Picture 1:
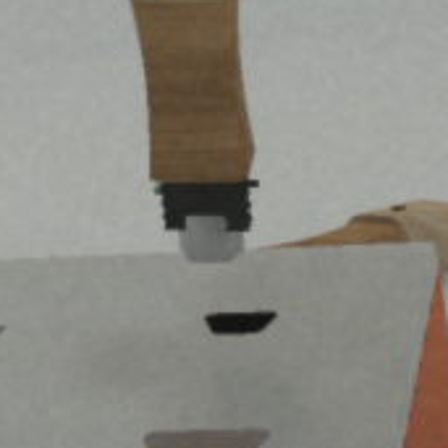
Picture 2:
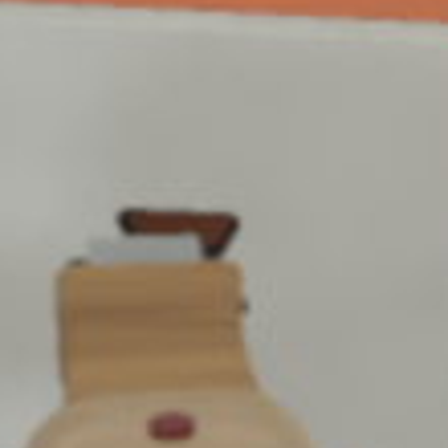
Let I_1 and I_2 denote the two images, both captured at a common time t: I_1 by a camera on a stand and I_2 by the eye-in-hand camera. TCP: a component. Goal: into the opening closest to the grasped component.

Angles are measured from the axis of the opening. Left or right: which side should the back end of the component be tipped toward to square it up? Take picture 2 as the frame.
Left
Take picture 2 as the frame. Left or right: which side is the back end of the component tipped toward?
Right
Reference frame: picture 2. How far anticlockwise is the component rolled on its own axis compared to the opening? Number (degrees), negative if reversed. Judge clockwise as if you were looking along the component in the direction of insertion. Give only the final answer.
3
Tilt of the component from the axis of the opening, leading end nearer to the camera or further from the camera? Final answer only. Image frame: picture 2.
further
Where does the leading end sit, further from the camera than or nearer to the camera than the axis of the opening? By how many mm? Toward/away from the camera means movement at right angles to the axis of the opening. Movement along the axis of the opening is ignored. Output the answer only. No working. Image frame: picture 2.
nearer, 2 mm
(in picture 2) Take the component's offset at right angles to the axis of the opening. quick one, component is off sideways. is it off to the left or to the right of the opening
to the left
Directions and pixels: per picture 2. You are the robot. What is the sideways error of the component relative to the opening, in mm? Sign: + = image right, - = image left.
-3 mm
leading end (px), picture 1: [211, 256]
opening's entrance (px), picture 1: [239, 323]
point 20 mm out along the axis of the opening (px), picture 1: [218, 228]
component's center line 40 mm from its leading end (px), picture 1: [191, 49]
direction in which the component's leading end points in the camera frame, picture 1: [0.09, 0.84, 0.54]
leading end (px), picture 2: [142, 257]
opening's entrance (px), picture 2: [177, 238]
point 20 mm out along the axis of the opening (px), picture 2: [170, 314]
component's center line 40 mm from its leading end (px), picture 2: [161, 419]
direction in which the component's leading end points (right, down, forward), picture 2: [-0.10, -0.43, 0.90]
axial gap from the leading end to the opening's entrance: 12 mm
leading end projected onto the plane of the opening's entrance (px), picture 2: [148, 213]
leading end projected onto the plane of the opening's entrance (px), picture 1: [224, 314]
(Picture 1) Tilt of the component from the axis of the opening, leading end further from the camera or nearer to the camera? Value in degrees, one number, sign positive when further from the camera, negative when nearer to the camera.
-1
